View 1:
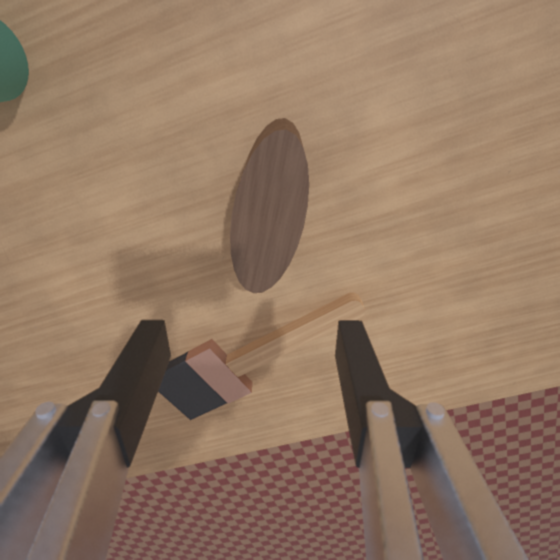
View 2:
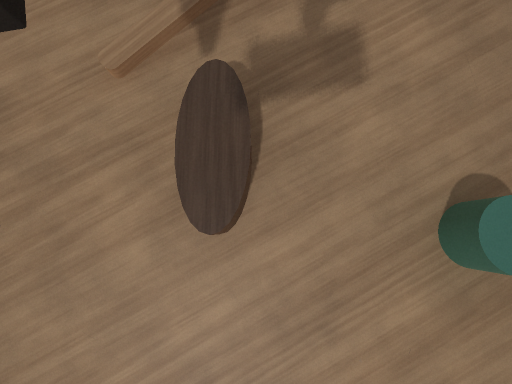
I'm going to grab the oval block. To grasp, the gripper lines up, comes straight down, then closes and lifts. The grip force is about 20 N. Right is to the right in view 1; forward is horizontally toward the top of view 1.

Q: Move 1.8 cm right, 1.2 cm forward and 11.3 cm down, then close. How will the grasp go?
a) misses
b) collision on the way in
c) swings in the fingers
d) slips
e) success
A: b

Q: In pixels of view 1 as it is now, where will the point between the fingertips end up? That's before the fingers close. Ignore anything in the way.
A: (291, 208)
